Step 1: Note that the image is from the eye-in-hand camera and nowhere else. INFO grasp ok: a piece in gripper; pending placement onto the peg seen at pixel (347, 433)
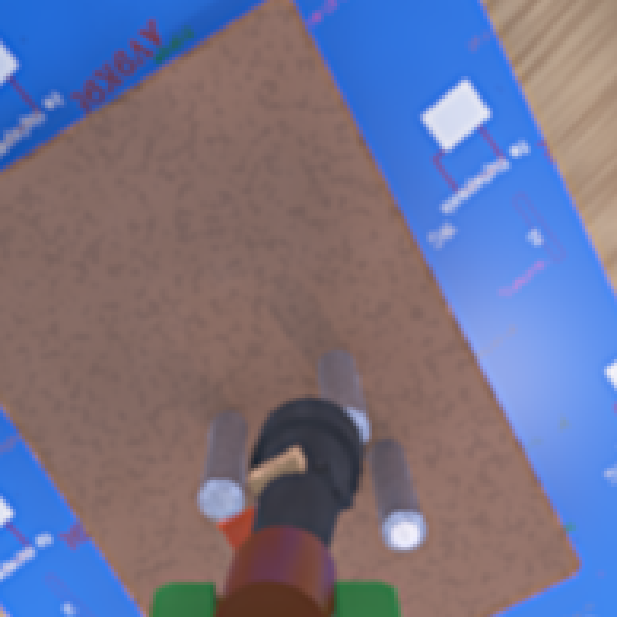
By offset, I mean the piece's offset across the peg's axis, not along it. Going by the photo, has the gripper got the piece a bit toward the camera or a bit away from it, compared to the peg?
A bit toward the camera, 4.8 mm.
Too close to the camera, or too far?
Too close.
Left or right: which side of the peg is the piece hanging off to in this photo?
left
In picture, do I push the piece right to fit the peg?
Yes
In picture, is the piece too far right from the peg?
No
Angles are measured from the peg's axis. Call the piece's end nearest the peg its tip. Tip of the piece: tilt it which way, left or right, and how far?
5° to the left
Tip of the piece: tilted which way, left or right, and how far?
5° to the right
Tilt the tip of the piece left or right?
Left
